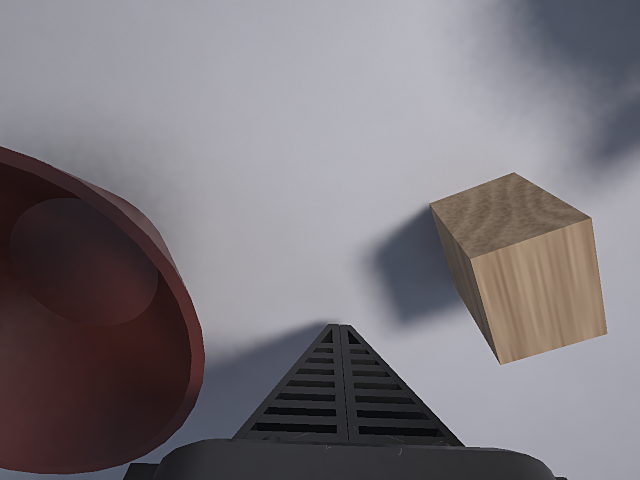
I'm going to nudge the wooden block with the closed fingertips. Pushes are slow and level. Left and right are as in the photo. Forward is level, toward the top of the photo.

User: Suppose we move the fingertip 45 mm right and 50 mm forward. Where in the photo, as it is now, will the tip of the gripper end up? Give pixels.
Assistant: (484, 203)

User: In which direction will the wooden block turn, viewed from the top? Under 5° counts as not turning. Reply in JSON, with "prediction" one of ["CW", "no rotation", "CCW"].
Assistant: {"prediction": "CW"}

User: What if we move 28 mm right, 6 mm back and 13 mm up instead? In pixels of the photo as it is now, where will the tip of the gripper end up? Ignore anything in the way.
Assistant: (422, 368)
